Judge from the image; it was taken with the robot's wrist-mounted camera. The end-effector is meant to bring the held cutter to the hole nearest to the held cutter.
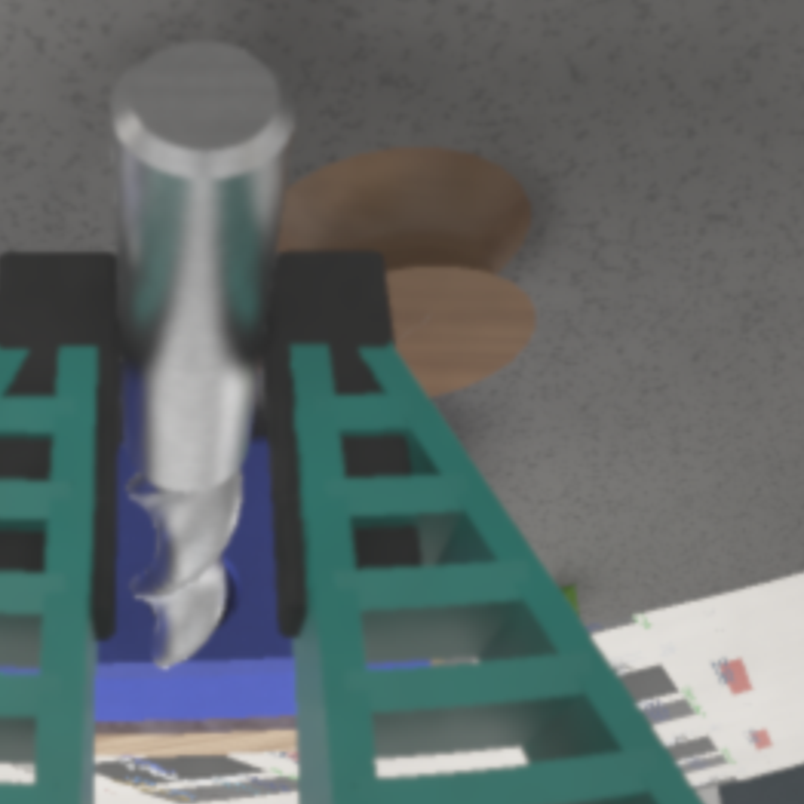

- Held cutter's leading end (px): (175, 629)
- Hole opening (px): (193, 590)
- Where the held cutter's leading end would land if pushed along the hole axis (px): (177, 640)
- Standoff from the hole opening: 5 mm
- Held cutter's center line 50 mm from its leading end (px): (183, 484)
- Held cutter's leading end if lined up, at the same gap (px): (191, 578)

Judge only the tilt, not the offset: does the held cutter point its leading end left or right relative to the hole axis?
Left

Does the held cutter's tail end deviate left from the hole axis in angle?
No

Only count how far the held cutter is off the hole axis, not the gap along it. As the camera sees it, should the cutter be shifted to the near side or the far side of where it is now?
the far side
